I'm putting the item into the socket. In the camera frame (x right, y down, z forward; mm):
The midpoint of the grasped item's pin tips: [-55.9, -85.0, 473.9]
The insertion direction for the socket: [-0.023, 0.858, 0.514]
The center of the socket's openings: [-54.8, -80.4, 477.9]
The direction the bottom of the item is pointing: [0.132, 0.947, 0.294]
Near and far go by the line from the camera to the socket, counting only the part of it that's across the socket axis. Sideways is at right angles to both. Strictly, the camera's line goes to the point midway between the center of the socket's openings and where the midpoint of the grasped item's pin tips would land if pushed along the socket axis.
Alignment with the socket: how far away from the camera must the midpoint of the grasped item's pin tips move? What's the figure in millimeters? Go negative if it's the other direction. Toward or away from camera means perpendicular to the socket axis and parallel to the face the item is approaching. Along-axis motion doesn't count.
+1
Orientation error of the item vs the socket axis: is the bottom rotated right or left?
Right
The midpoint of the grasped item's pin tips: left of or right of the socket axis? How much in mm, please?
Left, 1 mm
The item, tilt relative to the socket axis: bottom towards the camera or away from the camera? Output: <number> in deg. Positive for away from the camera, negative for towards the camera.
-15
